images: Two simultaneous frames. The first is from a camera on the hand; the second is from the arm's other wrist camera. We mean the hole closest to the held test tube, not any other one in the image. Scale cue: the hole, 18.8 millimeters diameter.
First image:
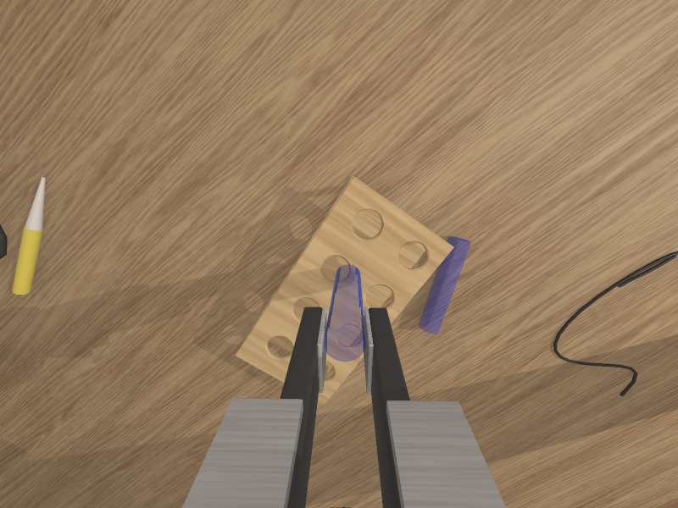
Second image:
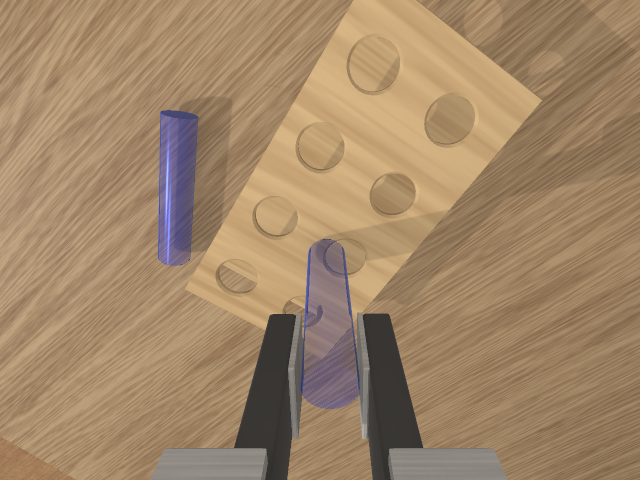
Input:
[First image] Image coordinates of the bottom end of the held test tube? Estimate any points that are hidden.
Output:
[348, 275]

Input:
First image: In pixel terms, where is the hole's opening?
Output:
[335, 270]

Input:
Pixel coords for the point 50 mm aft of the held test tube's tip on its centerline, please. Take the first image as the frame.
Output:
[346, 310]

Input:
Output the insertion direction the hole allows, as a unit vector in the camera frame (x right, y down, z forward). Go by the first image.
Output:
[0.01, -0.28, 0.96]

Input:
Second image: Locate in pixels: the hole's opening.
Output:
[345, 258]

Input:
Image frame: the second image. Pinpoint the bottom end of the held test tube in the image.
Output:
[326, 254]

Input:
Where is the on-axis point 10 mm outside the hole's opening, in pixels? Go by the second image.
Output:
[346, 270]

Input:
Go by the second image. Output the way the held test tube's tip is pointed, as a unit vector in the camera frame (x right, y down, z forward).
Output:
[-0.01, -0.44, 0.90]

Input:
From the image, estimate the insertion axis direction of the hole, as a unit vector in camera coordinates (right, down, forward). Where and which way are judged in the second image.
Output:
[0.02, -0.43, 0.90]

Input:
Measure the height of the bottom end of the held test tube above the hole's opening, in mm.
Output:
2 mm

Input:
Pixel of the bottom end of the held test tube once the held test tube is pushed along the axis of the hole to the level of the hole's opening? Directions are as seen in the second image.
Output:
[326, 252]

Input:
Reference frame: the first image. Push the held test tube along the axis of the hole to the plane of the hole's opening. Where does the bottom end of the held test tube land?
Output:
[348, 274]

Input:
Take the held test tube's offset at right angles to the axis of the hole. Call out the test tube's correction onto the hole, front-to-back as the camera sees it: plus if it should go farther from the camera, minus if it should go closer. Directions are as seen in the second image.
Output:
+3 mm

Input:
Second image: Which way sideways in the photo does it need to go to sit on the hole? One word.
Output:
right

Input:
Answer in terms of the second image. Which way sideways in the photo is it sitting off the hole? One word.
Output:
left

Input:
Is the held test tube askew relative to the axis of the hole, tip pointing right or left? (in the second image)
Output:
left

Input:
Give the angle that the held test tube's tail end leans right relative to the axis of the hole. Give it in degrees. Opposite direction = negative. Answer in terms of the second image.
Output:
2

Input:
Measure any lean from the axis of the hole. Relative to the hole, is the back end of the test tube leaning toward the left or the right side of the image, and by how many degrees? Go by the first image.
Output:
Toward the left side, 2 degrees

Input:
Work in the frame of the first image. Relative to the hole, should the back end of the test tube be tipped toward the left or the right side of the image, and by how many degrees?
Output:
Toward the right side, 2 degrees
